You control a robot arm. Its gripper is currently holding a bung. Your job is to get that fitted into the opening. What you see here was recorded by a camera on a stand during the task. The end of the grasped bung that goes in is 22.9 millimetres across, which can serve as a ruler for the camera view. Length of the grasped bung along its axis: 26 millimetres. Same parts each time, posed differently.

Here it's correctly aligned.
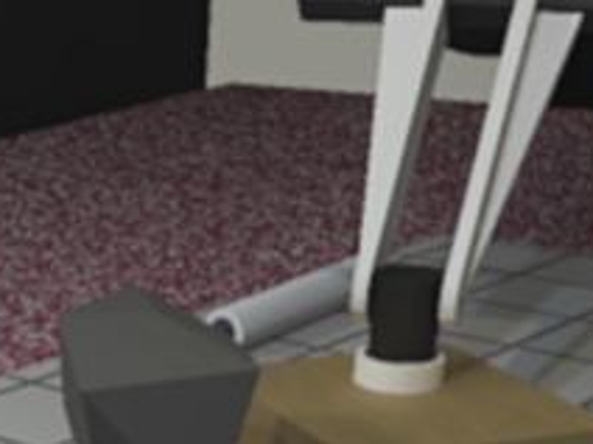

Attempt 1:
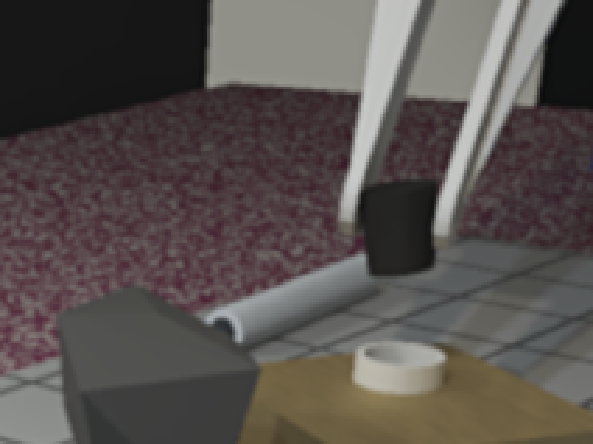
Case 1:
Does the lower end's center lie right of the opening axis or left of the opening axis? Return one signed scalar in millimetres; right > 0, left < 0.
-3.1

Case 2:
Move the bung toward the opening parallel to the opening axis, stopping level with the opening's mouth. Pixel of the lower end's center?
(391, 347)

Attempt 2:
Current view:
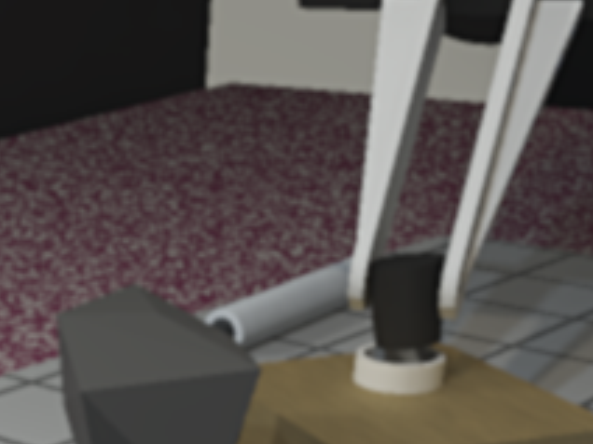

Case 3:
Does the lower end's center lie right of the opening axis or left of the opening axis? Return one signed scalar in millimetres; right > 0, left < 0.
1.8

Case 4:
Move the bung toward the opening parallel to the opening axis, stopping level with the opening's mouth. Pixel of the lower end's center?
(406, 354)

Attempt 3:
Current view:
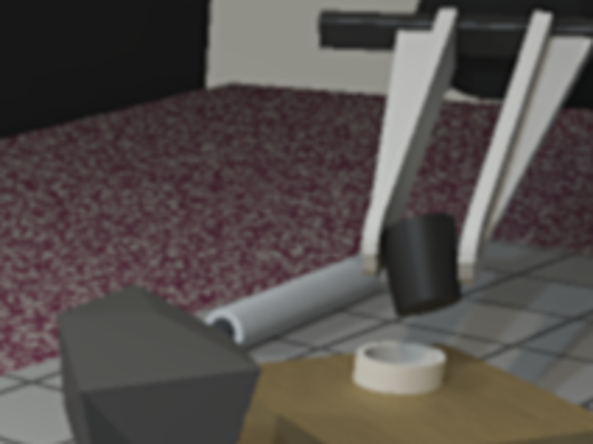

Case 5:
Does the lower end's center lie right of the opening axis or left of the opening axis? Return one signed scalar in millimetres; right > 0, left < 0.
6.6

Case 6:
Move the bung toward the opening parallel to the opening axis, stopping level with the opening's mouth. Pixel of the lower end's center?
(422, 352)

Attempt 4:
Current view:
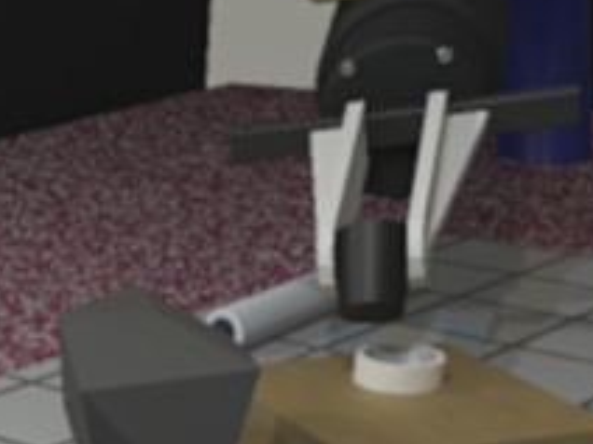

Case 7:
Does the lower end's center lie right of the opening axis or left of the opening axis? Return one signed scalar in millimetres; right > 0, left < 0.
-10.9

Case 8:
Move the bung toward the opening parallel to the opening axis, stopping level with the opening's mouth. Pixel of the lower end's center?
(366, 355)

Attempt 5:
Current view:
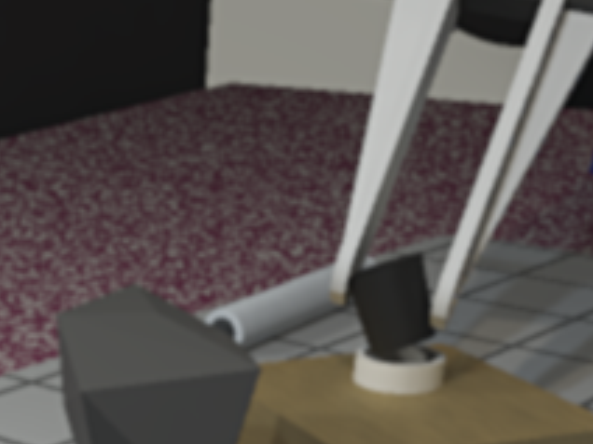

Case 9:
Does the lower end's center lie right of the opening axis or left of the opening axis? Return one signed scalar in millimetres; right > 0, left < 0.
0.3

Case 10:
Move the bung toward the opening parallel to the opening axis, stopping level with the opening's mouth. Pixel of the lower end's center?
(401, 358)
